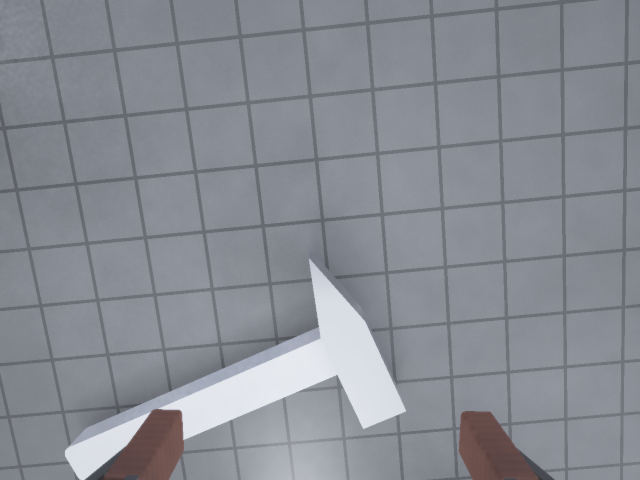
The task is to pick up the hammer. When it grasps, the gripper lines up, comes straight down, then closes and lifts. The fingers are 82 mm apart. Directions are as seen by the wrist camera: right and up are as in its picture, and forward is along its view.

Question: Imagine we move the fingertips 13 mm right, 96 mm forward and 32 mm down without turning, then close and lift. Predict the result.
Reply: A finger hits the hammer on the way in.
